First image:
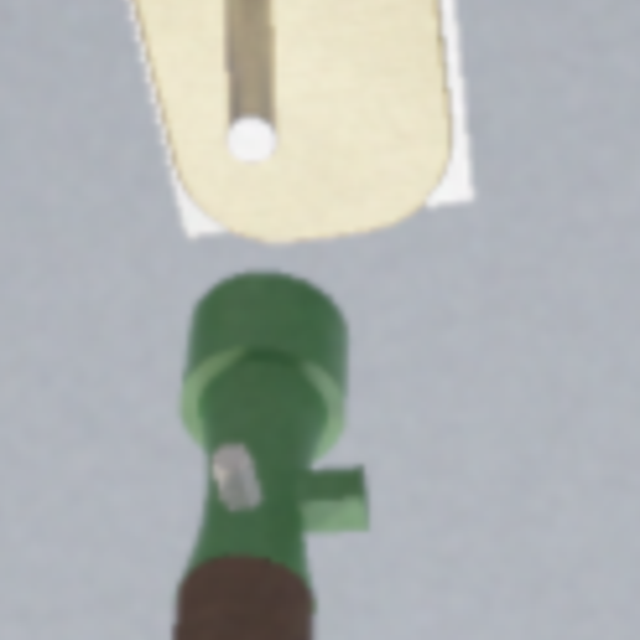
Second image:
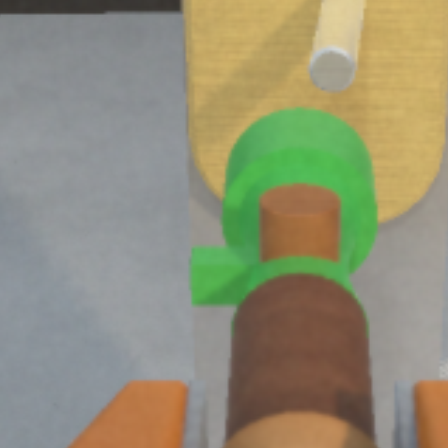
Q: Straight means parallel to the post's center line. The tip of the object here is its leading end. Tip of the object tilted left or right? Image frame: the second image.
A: Left
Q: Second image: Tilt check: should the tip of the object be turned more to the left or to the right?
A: right
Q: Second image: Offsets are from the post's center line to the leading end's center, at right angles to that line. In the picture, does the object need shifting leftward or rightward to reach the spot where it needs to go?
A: It needs shifting rightward.
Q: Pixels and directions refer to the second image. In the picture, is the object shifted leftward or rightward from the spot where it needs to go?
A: It's shifted leftward.
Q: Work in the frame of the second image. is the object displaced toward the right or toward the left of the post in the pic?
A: toward the left
